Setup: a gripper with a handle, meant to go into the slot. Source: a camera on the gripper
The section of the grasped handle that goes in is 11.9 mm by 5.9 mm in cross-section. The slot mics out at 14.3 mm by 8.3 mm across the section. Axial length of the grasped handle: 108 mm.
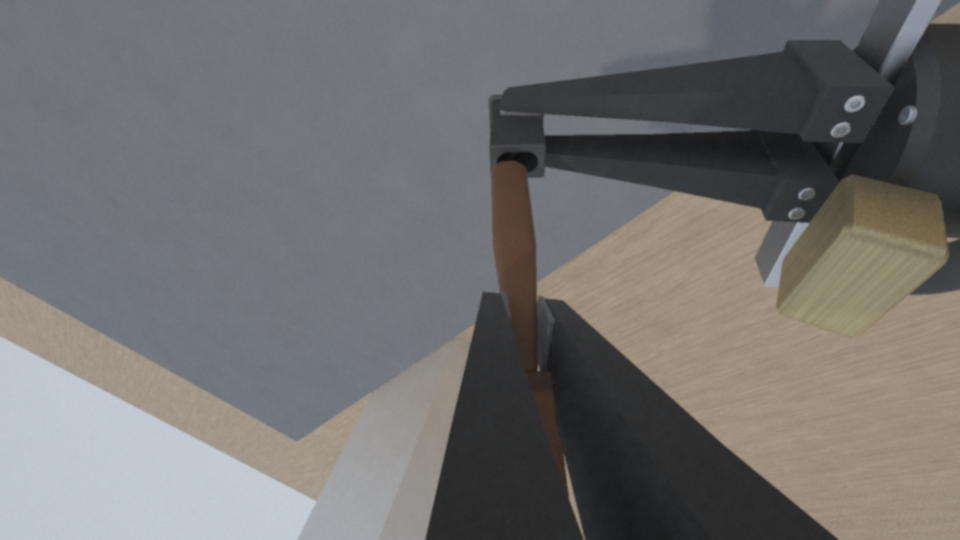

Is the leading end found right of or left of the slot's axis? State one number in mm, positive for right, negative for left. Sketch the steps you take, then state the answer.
Leading end at [508, 165], slot at [517, 162]
Gap along the axis ≈ 2.5 mm
Pushed straight in, it lands at [508, 161]
Its miss has a component of 9.2 px left
Scale that way ≈ 2.94 px/mm
Offset = 9.2 / 2.94 = 3.1 mm
Answer: -3.1

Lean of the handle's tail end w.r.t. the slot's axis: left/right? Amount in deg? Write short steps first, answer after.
Leading end at [508, 165]
50 mm back along its center line: [516, 268]
If it were straight, that would be at [507, 268]
The difference has a component of 8.9 px right
At about 3.9 px/mm, that's 8.9 / 3.9 = 2.3 mm
Its tail end leans asin(2.3 / 50) = 3° that way, so its leading end points left
Answer: Right, 3 degrees

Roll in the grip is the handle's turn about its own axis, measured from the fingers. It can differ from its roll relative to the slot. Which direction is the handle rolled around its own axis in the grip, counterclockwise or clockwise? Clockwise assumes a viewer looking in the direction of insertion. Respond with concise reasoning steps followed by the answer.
Across its leading end, its midline runs from [497, 166] to [518, 165]
Square in the fingers, that would run from [497, 164] to [518, 167]
So it's rolled about 10° counterclockwise
Answer: Counterclockwise
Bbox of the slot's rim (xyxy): [496, 151, 538, 173]
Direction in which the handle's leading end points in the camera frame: [0.00, -0.69, 0.72]
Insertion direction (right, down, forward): [0.05, -0.69, 0.72]
